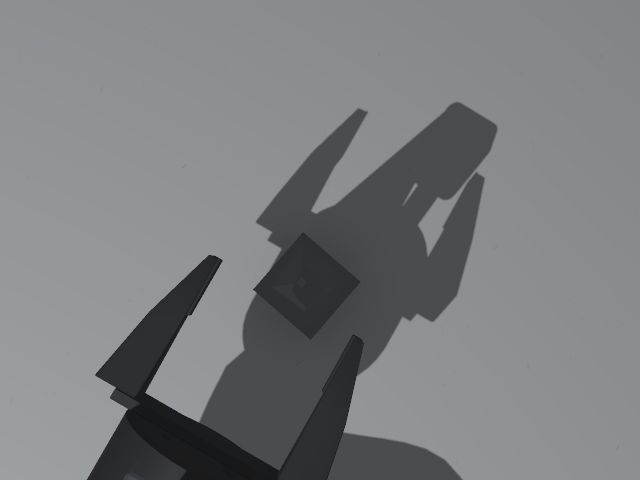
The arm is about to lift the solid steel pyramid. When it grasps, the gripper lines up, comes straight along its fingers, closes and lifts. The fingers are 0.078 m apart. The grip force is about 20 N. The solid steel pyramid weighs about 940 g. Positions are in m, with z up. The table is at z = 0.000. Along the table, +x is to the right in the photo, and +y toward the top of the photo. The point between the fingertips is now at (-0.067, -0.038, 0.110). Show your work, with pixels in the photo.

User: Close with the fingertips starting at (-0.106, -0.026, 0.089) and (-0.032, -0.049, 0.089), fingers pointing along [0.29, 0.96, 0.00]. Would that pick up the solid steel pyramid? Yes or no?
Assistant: Open fingertips: (216, 274) and (353, 316)
Their height above the table: 0.089 m
Way in: clear.
The fingers overlap it by 0.003 m from their tips.
They only catch its edge, so the first finger pushes it aside.
Answer: No
